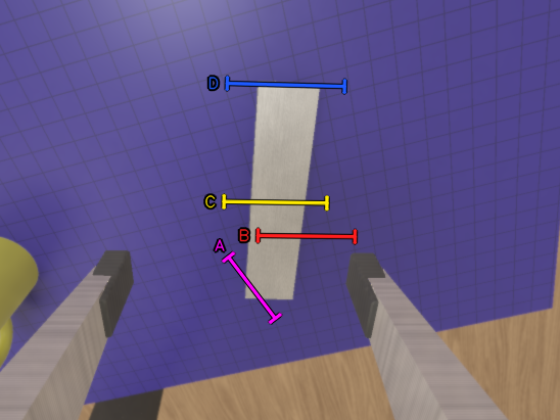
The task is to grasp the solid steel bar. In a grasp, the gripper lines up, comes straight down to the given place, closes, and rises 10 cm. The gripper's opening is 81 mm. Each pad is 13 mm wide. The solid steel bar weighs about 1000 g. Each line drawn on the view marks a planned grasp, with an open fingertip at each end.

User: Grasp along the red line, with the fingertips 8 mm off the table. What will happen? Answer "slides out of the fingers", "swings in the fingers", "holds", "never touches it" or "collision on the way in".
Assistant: collision on the way in
